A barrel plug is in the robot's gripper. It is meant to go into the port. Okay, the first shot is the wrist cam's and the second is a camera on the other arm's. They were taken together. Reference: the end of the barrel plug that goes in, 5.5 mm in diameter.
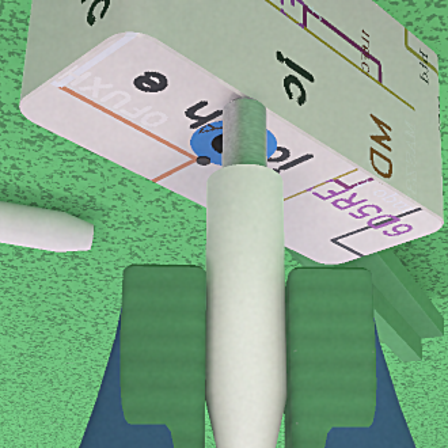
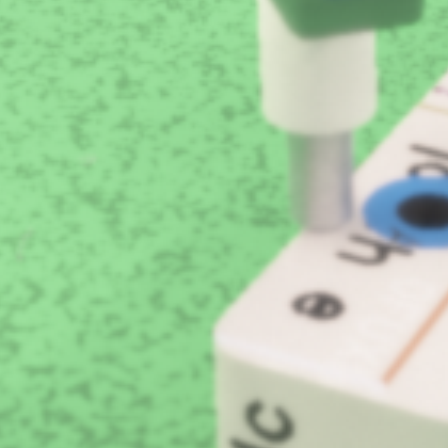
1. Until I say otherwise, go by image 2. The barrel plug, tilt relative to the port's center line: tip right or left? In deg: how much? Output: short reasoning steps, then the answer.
Tip at [322, 220]
10 mm back along its center line: [319, 117]
If it were straight, that would be at [322, 119]
The difference has a component of 3.1 px left
At about 12.14 px/mm, that's 3.1 / 12.14 = 0.3 mm
Its rear end leans asin(0.3 / 10) = 2° that way, so its tip points right
=> right, 2°
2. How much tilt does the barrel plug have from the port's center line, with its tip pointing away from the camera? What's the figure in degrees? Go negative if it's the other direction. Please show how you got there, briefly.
If it were straight, the barrel plug would be seen about 57° from end-on
It's seen about 58° from end-on
Its rear end leans 58 - 57 = 1° away from the camera, so its tip points toward the camera
=> -1
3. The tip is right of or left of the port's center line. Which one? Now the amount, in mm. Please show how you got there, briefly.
Tip at [322, 220], port at [430, 211]
Gap along the axis ≈ 0.2 mm
Pushed straight in, it lands at [322, 223]
Its miss has a component of 107.8 px left
Scale that way ≈ 11.67 px/mm
Offset = 107.8 / 11.67 = 9.2 mm
=> left, 9.2 mm
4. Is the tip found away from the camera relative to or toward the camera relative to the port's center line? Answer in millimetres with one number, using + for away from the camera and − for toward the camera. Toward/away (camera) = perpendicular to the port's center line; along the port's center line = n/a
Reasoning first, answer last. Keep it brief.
Image 2: tip at [322, 220], port at [430, 211]
Image 1: tip at [244, 106], port at [233, 144]
Let g be the gap along the axis, d the offset away from image 2's camera, and s the offset to the right in image 2
s ≈ -9.2 mm
In image 2 it looks -1.1 mm out along the axis: 0.84 g + 0.54 d + 0.02 s = -1.1
In image 1 it looks 1.2 mm across the axis (right is positive): 0.94 d - 0.34 s = 1.2
Solving: g = 0.2 mm, d = -2.1 mm
=> -2.1
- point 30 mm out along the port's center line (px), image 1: [225, 355]
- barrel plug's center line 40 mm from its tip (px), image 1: [245, 414]
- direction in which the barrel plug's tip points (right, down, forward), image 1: [0.01, -0.95, 0.31]
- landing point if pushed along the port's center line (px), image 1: [244, 104]
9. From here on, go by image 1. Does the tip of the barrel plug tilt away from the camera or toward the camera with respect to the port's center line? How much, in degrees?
away, 1°
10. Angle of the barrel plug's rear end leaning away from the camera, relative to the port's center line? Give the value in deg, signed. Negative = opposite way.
-1
